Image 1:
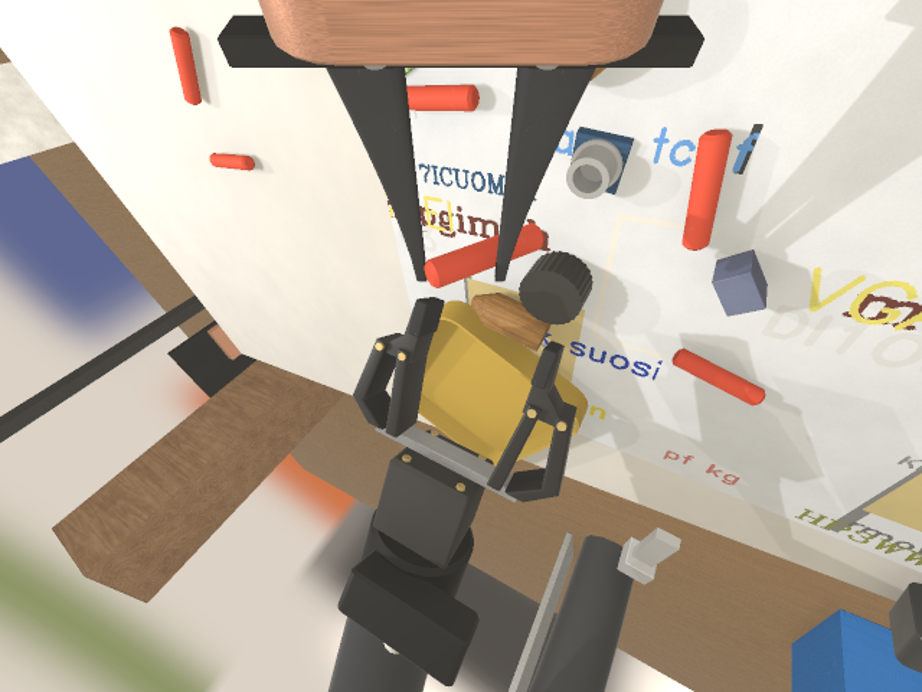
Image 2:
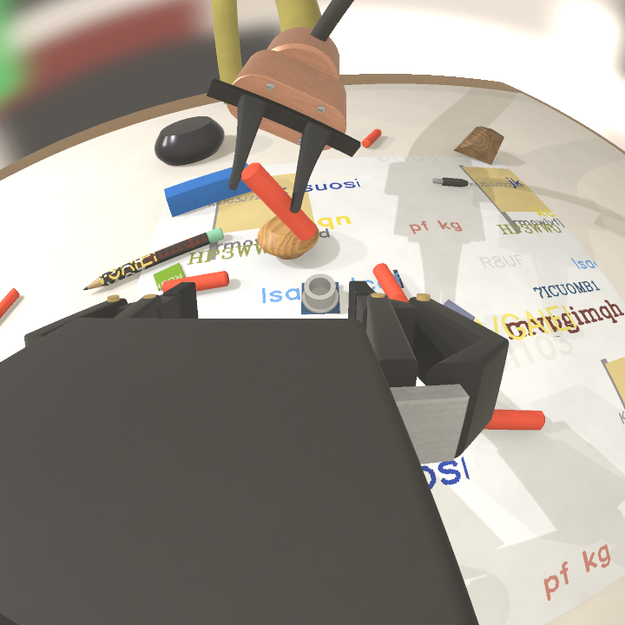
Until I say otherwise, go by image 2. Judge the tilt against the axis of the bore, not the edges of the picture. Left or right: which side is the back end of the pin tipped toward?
Left

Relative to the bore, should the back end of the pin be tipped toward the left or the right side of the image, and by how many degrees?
Toward the right side, 31 degrees

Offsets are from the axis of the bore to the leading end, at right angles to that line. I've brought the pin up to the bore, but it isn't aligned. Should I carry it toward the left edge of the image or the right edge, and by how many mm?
The right edge, 4 mm

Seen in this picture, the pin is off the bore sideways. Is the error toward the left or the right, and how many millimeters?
Toward the left, 4 mm

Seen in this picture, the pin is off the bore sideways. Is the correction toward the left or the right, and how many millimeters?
Toward the right, 4 mm

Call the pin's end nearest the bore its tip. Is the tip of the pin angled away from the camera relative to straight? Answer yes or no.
no

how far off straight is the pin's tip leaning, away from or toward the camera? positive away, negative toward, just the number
-6°

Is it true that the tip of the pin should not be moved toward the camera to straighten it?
Yes
